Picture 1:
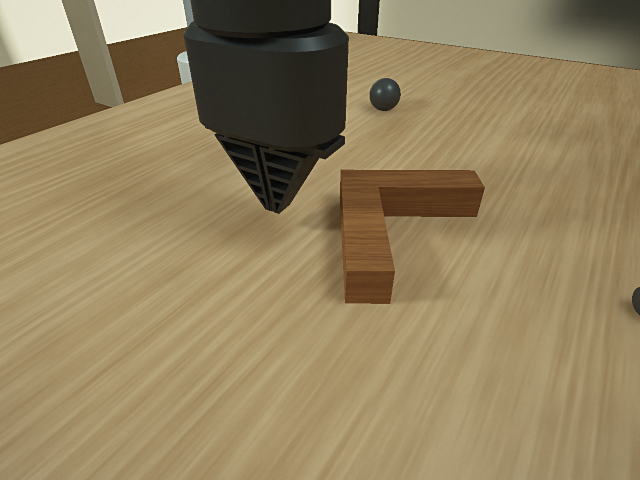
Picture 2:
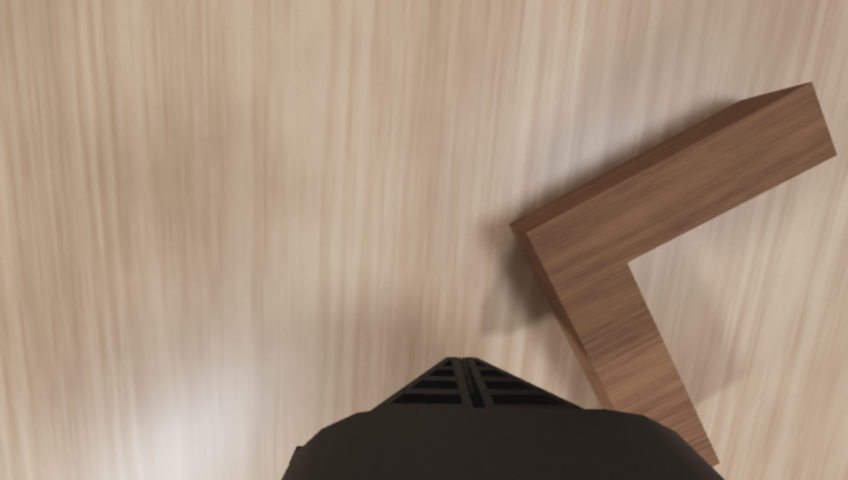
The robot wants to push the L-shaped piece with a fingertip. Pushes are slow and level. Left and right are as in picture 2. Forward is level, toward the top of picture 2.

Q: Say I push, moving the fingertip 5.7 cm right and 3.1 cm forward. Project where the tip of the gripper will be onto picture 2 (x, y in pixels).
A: [609, 298]

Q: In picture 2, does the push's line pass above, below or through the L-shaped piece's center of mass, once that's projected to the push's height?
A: Through it

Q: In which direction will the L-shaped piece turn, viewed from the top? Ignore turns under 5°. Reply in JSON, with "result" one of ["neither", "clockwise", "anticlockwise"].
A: {"result": "neither"}
